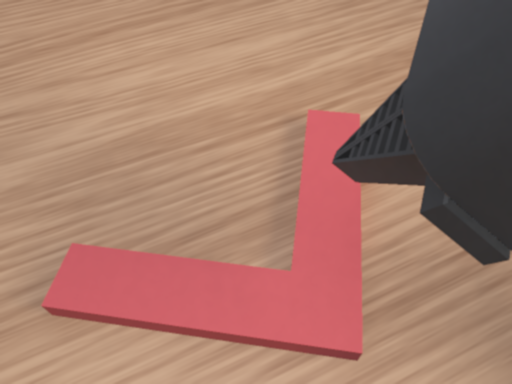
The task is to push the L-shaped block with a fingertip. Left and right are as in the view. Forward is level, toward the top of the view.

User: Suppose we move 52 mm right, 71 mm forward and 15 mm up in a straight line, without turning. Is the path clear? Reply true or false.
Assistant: true
